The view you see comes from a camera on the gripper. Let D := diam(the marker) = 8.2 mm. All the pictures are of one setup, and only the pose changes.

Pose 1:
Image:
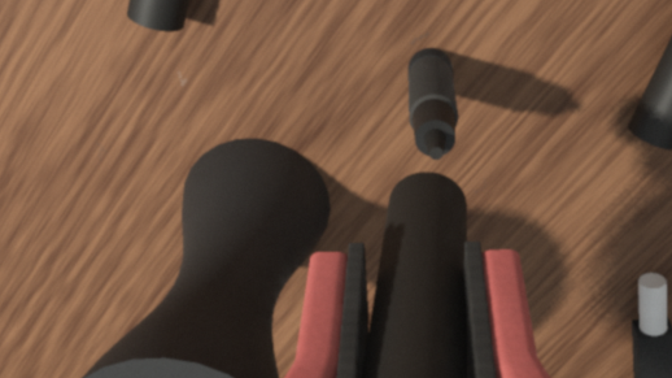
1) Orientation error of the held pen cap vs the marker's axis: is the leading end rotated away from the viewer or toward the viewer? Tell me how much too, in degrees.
Toward, 3.7°
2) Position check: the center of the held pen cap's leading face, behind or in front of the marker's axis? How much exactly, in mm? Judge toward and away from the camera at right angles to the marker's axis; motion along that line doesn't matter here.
In front, 1.6 mm
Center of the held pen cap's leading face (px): [427, 203]
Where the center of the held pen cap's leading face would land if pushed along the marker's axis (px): [425, 145]

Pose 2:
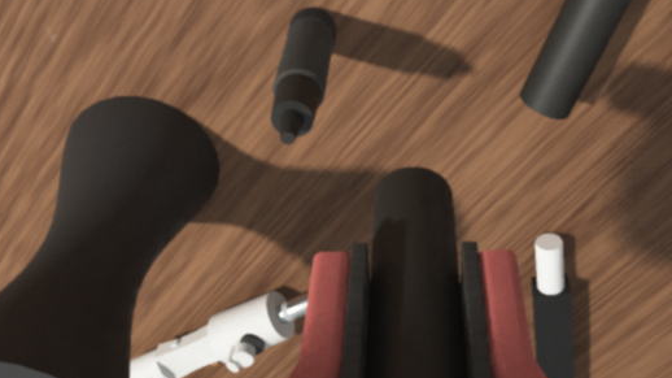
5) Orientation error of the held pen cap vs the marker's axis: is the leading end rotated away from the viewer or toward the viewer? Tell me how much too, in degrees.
Away, 0.2°
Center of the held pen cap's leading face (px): [413, 197]
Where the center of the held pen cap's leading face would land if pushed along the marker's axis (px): [412, 141]

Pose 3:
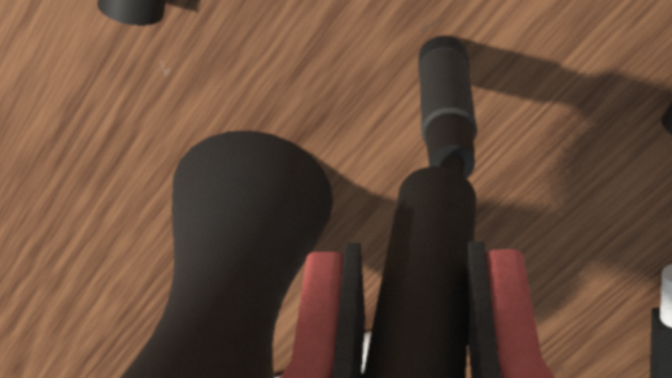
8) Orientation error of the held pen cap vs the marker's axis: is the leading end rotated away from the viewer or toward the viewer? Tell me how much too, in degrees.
Away, 0.8°
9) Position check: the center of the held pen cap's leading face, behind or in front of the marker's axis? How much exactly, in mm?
In front, 0.8 mm
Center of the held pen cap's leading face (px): [437, 197]
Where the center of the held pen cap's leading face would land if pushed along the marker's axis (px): [436, 183]

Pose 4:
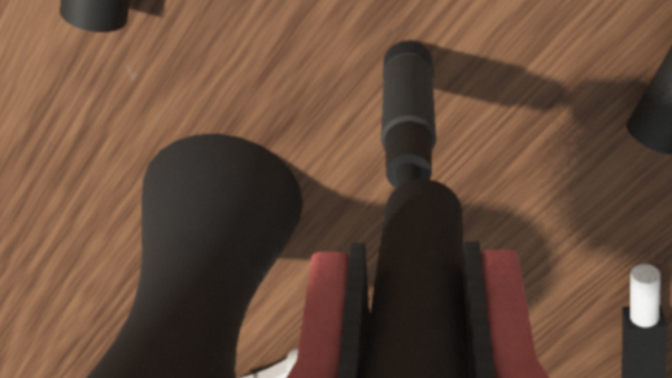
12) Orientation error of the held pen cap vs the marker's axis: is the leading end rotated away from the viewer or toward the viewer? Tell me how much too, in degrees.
Away, 10.0°
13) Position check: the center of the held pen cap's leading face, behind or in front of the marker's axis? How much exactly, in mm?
Behind, 0.3 mm
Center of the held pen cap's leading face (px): [423, 212]
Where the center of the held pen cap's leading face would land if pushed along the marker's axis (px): [423, 197]

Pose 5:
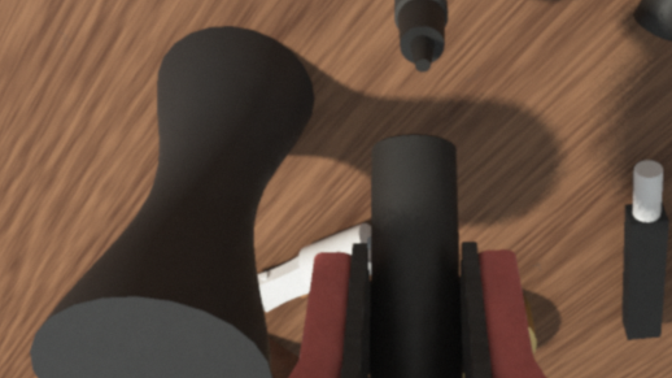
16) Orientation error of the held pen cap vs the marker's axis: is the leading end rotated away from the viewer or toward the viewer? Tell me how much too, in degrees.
Toward, 31.8°
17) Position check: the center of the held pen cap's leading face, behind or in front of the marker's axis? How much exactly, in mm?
0.0 mm
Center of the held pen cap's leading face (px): [414, 147]
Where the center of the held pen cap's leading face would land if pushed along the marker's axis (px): [412, 66]
